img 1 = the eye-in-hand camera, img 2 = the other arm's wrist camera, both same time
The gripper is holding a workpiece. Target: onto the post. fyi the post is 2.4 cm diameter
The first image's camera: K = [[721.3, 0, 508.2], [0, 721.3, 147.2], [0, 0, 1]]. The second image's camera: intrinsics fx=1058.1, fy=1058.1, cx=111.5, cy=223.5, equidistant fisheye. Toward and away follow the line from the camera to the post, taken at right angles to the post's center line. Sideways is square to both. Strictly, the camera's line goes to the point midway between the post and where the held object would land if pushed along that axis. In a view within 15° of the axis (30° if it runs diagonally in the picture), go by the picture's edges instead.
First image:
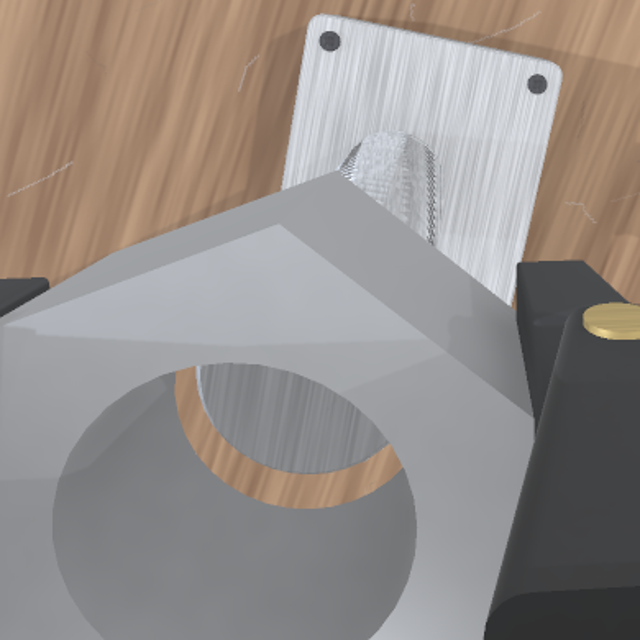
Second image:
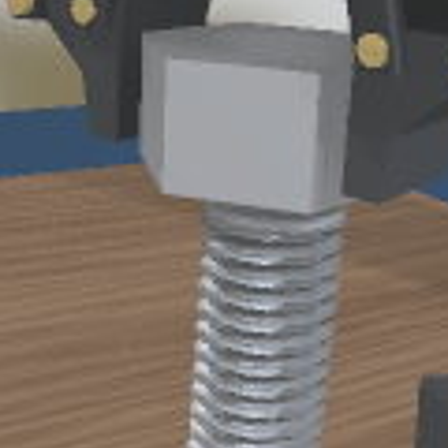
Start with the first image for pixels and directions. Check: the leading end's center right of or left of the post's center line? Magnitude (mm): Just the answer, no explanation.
Right, 0.4 mm
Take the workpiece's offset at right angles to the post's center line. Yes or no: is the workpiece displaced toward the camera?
Yes
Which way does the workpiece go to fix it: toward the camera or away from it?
Away from the camera, 1.6 mm.
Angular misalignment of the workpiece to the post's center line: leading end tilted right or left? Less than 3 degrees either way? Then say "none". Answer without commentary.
none
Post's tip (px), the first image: [307, 378]
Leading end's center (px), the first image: [305, 391]
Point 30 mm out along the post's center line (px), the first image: [205, 611]
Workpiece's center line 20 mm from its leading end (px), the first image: [238, 528]
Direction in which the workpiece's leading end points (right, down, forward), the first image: [-0.05, -0.14, 0.99]
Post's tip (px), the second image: [275, 200]
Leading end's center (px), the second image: [268, 169]
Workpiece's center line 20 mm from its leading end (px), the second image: [274, 46]
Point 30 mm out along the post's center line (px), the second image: [287, 15]
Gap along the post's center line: 5.1 mm
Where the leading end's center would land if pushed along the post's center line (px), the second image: [266, 200]
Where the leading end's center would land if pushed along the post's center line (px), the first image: [315, 366]
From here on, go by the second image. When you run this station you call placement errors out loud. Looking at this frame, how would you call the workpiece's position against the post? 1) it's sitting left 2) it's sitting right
1
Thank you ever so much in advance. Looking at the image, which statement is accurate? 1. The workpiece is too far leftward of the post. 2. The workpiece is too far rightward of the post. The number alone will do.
1
